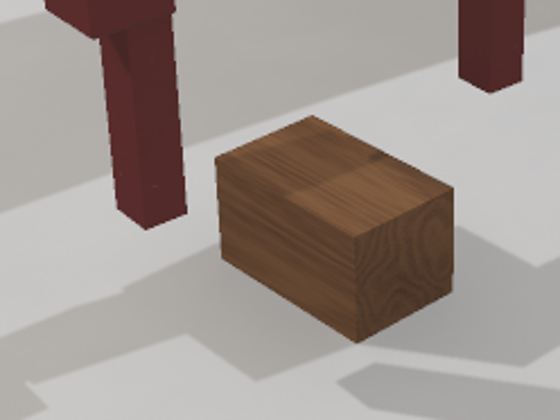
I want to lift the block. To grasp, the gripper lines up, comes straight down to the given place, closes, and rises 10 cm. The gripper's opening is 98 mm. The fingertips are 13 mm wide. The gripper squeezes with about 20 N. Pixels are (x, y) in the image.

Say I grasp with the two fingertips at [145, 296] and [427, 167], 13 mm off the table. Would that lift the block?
Yes
